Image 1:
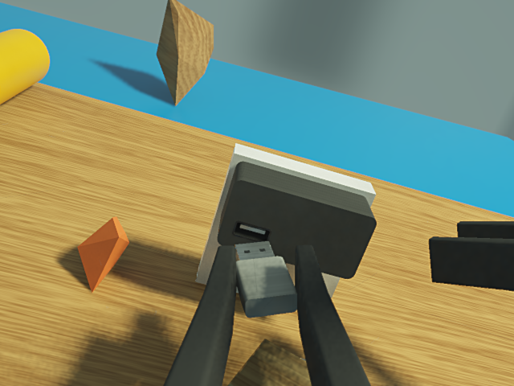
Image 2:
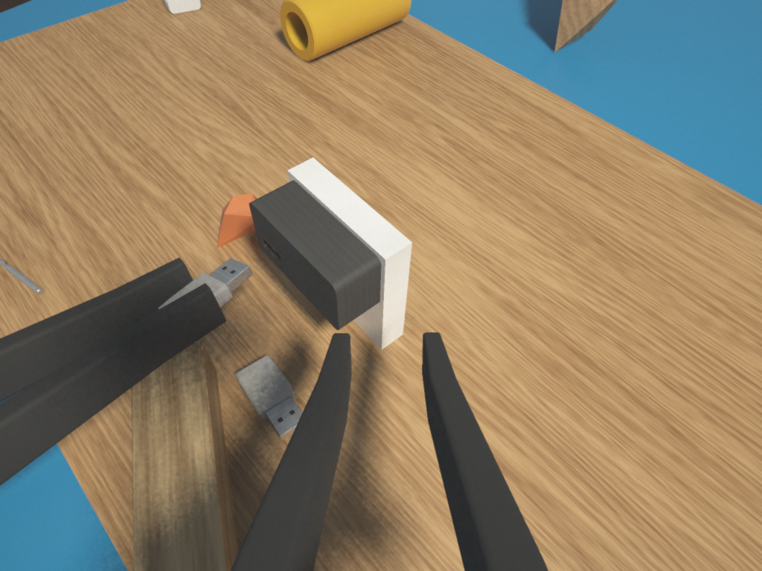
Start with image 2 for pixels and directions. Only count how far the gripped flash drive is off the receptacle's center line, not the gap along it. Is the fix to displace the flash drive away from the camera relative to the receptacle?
Yes
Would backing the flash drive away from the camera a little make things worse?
No
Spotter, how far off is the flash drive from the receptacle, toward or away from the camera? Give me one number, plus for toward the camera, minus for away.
+1 mm
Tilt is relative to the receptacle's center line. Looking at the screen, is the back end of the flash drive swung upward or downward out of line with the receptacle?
downward
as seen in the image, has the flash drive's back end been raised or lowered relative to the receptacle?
it's been lowered.
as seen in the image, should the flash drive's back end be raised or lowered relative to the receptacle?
it should be raised.
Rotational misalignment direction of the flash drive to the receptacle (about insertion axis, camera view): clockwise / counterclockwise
counterclockwise
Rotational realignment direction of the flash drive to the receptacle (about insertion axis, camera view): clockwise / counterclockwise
clockwise
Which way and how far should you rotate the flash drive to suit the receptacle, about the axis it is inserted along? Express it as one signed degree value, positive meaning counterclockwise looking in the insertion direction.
-18°
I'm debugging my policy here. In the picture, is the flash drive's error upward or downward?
Upward
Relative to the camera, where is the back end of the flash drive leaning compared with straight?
Toward the camera
